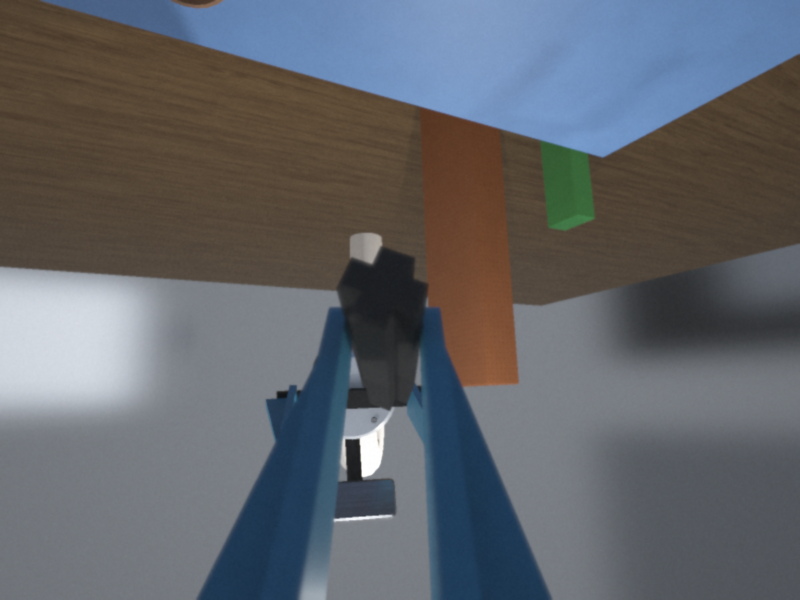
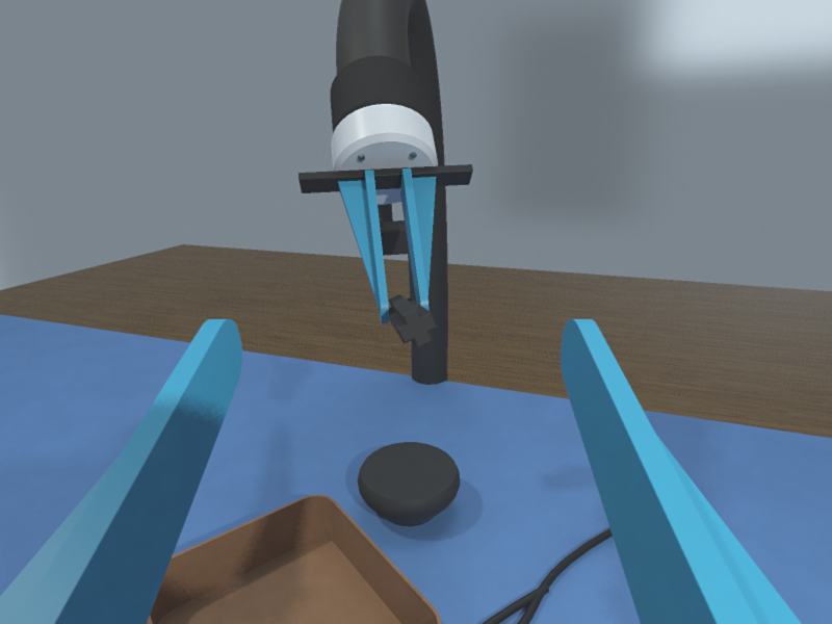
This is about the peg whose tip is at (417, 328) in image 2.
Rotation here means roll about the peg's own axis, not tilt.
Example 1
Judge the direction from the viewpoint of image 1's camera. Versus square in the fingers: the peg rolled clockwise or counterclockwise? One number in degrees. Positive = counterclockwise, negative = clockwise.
-21.1
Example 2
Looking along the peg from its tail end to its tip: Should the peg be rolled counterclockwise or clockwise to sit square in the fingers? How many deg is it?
21.1° counterclockwise
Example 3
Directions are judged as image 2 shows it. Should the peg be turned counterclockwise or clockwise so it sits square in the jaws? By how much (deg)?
21.1° clockwise
